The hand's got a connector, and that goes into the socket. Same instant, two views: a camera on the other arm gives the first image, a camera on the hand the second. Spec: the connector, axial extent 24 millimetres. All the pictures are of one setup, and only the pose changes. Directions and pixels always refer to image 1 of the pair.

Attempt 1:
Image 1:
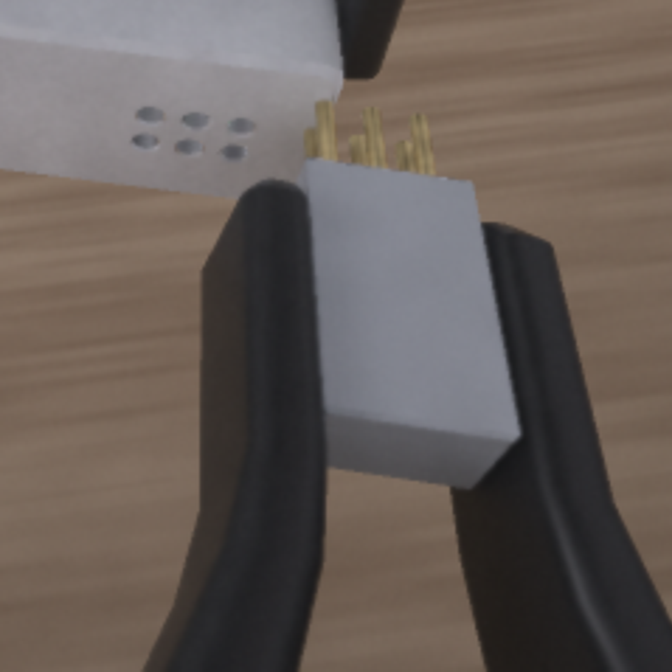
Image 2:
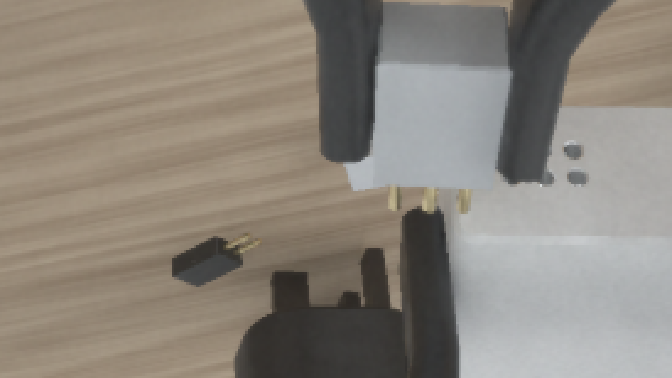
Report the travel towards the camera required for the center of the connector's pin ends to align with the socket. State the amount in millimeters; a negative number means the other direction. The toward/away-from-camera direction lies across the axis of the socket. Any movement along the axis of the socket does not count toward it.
-1.3
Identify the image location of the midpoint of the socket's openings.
[192, 135]
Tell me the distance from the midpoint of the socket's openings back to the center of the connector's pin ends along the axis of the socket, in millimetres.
0.2

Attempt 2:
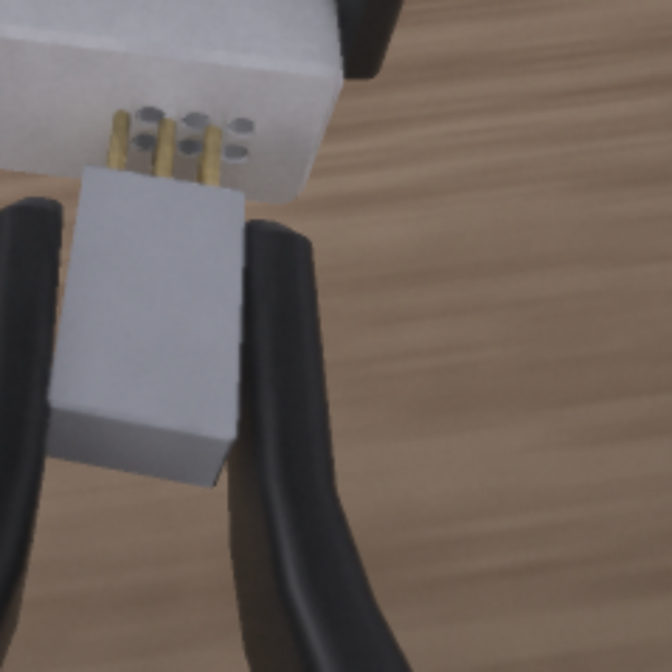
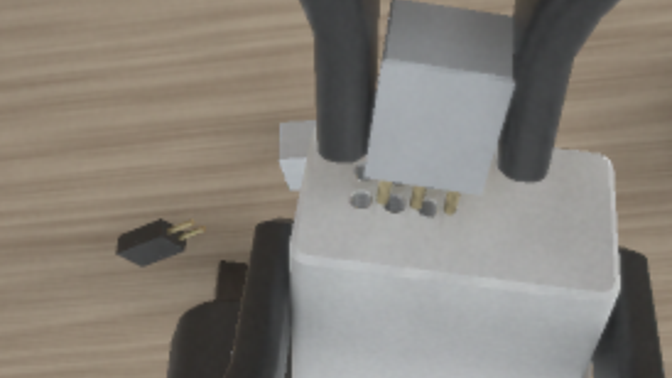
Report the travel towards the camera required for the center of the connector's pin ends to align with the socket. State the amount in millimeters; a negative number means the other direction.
-0.5
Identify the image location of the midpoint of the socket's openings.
[192, 135]
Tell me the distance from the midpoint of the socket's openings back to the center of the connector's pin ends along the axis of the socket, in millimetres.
0.6

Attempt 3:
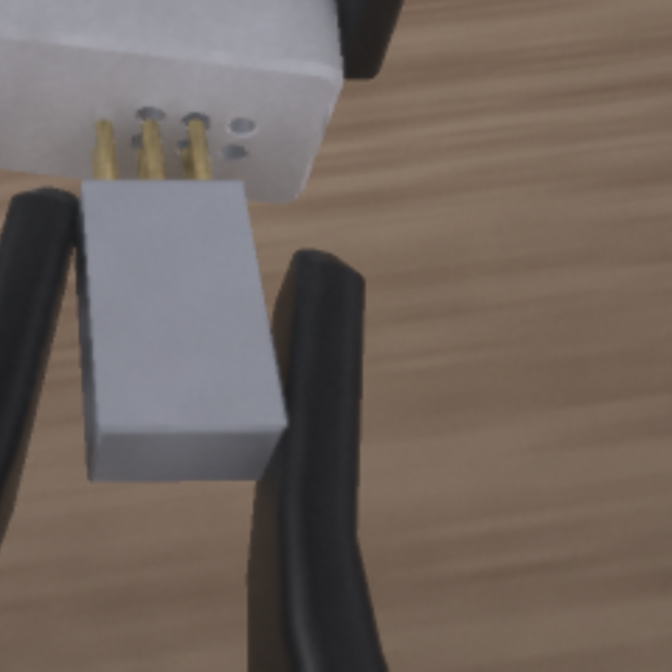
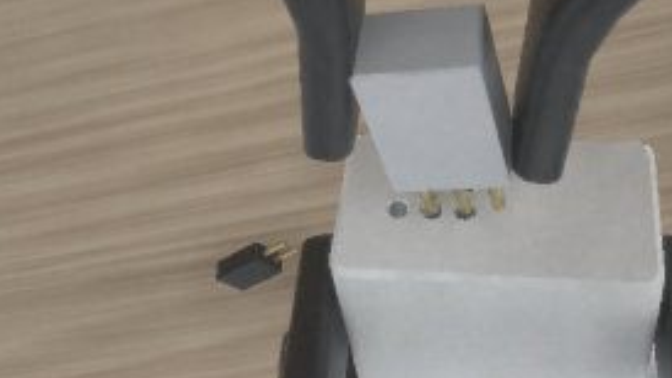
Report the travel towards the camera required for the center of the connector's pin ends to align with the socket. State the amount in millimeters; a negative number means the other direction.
-0.6
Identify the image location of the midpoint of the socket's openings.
[192, 135]
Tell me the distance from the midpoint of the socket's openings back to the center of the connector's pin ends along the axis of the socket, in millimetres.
1.0
